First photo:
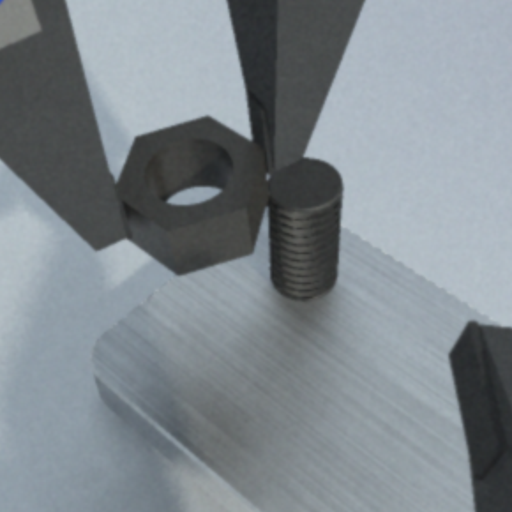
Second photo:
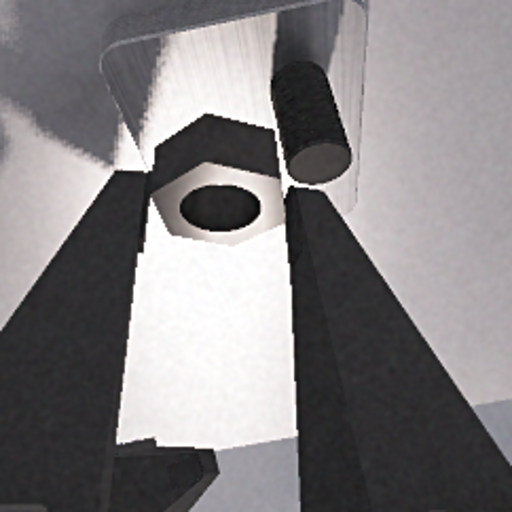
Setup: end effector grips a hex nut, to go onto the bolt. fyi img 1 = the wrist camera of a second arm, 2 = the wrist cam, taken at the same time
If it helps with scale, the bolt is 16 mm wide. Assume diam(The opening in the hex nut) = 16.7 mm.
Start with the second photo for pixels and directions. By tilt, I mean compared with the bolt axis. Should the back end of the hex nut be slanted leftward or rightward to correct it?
It should be slanted rightward.
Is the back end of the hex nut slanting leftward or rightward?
It slants leftward.
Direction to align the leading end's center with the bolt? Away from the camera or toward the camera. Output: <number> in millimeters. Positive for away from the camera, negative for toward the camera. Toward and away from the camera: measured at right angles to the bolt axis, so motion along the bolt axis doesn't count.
9.1
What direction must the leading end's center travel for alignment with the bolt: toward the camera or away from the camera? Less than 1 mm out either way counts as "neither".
Away
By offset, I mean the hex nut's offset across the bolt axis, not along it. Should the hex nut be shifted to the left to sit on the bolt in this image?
No
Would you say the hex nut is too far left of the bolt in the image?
Yes
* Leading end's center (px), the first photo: (198, 218)
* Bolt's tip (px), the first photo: (305, 182)
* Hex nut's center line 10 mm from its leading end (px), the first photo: (191, 183)
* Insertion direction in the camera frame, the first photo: [0.07, 0.59, 0.80]
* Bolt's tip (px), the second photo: (319, 165)
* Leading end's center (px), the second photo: (220, 160)
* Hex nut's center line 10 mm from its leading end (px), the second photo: (220, 195)
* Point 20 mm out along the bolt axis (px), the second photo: (338, 237)
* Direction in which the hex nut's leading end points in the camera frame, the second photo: [0.00, -0.79, 0.62]
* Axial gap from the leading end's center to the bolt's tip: 1.0 mm
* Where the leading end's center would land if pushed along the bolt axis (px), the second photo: (220, 157)
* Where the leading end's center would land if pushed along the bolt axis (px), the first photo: (198, 221)
